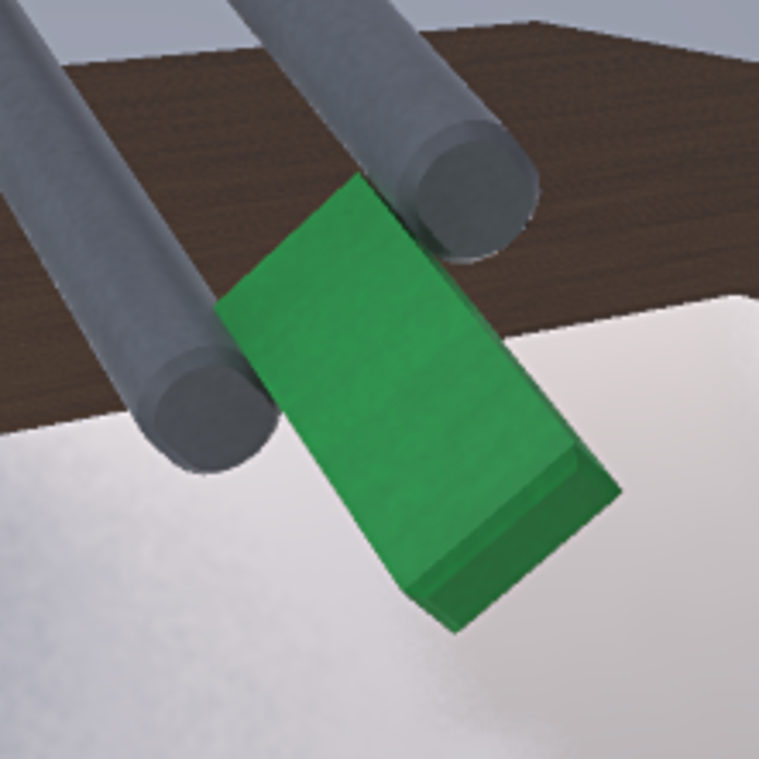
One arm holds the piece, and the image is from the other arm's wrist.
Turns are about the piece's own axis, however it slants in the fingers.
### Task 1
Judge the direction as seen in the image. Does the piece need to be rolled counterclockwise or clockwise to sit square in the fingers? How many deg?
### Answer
3° clockwise
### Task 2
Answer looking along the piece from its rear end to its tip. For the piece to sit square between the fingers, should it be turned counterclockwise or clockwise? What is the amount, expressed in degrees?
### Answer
3° counterclockwise
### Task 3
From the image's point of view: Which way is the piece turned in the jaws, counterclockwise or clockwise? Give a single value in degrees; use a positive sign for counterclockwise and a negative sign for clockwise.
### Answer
3
